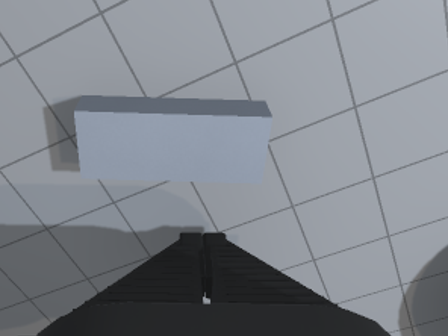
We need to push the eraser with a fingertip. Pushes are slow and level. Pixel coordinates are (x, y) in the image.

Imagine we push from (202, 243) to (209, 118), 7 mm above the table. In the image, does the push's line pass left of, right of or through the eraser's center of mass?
Right of it

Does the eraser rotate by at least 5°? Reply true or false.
true
